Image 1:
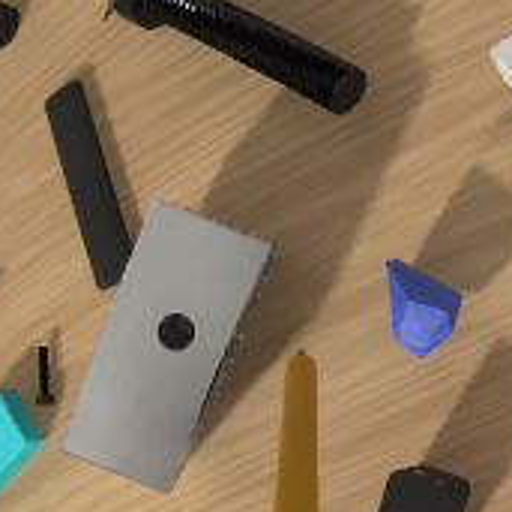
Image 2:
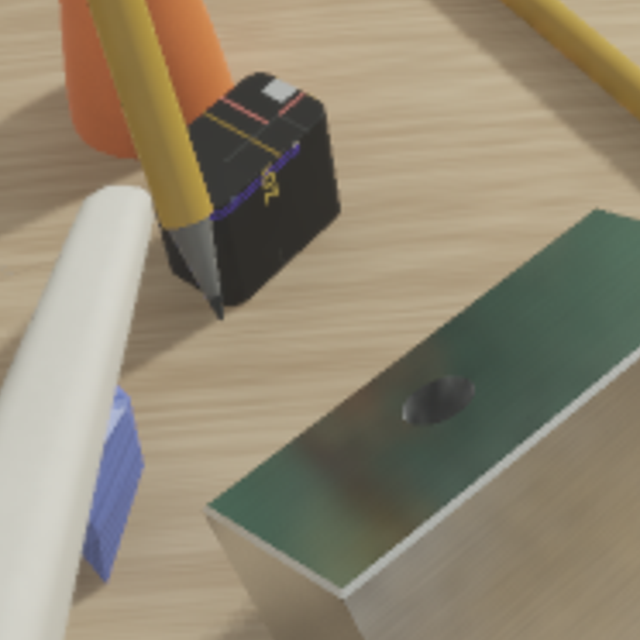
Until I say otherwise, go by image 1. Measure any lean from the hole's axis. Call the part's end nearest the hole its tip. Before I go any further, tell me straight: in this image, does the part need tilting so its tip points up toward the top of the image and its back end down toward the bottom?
No
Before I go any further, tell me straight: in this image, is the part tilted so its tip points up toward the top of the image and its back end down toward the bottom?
Yes
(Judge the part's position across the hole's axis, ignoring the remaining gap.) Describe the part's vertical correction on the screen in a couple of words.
Move it up
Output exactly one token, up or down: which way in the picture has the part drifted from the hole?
down
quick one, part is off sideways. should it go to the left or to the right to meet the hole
to the left
